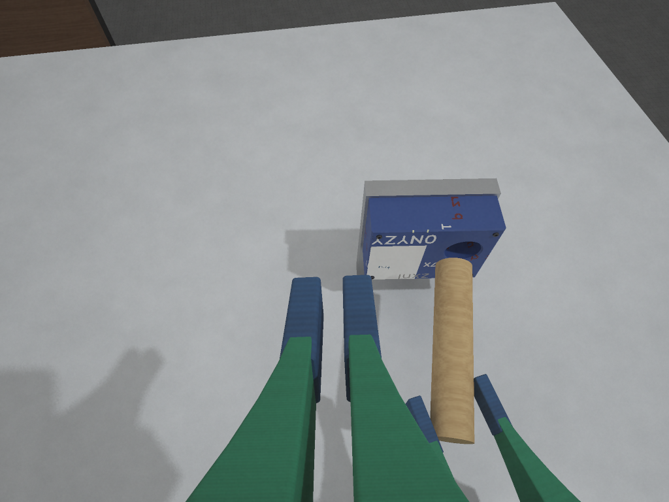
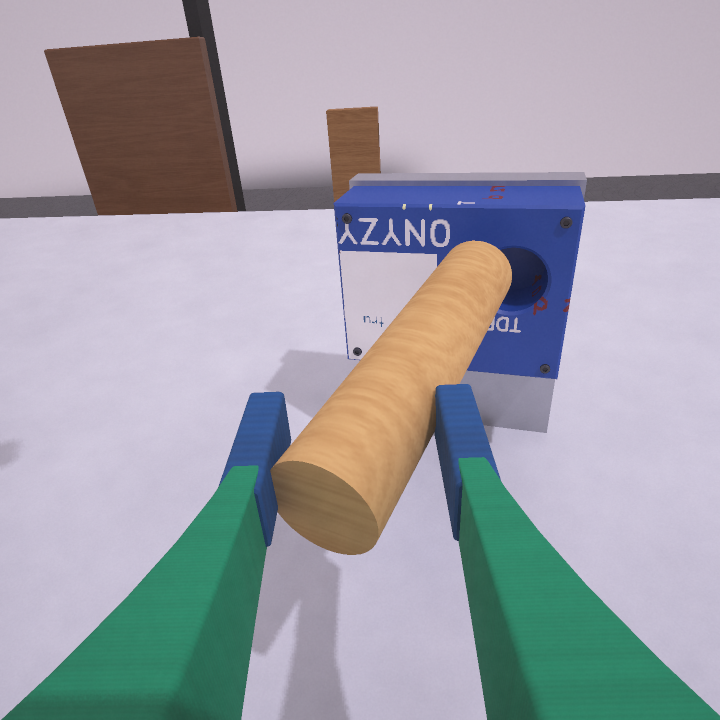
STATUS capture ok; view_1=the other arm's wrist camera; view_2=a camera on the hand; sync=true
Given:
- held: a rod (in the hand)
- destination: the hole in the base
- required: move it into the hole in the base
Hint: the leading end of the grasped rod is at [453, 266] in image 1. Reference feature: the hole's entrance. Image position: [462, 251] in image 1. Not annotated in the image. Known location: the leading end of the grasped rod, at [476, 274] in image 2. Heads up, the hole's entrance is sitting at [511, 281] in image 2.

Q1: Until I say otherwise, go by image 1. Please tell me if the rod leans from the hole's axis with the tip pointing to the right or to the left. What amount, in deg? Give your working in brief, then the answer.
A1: Tip at [453, 266]
50 mm back along its center line: [452, 336]
If it were straight, that would be at [467, 335]
The difference has a component of 14.2 px to the left
At about 1.64 px/mm, that's 14.2 / 1.64 = 8.7 mm
Its back end leans asin(8.7 / 50) = 10° that way, so its tip points to the right
Answer: Right, 10 degrees

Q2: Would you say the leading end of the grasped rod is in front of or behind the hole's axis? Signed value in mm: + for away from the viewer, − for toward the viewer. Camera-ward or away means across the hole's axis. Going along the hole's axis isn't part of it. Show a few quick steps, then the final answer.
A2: Image 1: tip at [453, 266], hole at [462, 251]
Image 2: tip at [476, 274], hole at [511, 281]
Let g be the gap along the axis, d the offset away from image 1's camera, and s the offset to the right in image 1
s ≈ -8.2 mm
In image 1 it looks 8.6 mm out along the axis: 0.88 g + 0.48 d + 0.01 s = 8.6
In image 2 it looks -1.9 mm out along the axis: 0.39 g + 0.86 d - 0.32 s = -1.9
Solving: g = 16.9 mm, d = -12.9 mm
Answer: -12.9

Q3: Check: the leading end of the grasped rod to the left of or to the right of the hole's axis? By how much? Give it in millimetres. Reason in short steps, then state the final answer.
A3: Tip at [453, 266], hole at [462, 251]
Gap along the axis ≈ 16.9 mm
Pushed straight in, it lands at [449, 245]
Its miss has a component of 11.8 px to the left
Scale that way ≈ 1.44 px/mm
Offset = 11.8 / 1.44 = 8.2 mm
Answer: Left, 8.2 mm
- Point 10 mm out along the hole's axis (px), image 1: [465, 263]
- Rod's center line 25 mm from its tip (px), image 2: [454, 306]
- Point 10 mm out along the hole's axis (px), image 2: [510, 292]
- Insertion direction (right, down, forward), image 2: [0.28, -0.52, 0.81]
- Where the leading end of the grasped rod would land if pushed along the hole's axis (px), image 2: [480, 257]
